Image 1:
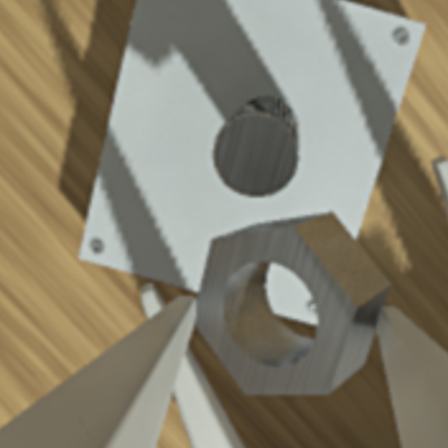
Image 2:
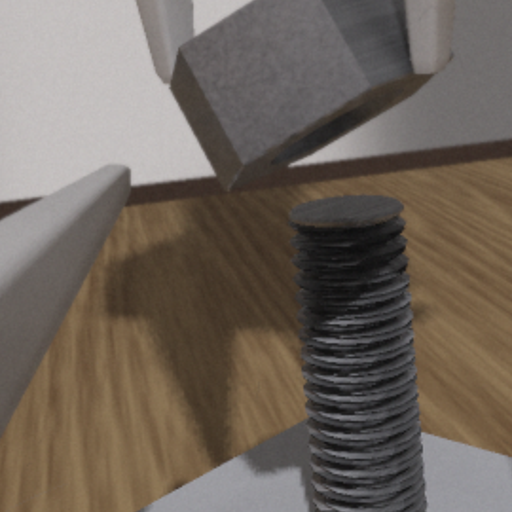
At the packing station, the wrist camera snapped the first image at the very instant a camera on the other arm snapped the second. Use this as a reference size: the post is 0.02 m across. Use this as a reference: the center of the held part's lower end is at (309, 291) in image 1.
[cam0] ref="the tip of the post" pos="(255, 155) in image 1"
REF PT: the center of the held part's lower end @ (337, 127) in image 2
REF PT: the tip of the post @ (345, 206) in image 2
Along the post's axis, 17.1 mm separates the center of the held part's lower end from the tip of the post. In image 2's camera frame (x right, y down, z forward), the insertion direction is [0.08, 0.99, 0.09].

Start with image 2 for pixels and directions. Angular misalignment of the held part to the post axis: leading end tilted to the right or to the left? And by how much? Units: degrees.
Right, 25°
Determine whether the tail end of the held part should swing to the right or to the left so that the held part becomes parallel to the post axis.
Right
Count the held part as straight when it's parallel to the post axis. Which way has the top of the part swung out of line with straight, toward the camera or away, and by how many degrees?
Away from the camera, 14°
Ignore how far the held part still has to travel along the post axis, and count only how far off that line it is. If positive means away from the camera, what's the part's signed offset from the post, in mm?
-28.8 mm
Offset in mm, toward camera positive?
28.8 mm
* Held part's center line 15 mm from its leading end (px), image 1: (273, 311)
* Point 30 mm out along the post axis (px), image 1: (246, 178)
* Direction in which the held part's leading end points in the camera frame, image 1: [0.51, -0.20, 0.84]
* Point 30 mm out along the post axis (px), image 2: (330, 26)
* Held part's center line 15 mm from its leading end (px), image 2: (284, 32)
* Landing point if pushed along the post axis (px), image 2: (347, 250)
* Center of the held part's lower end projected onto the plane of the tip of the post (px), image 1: (308, 268)
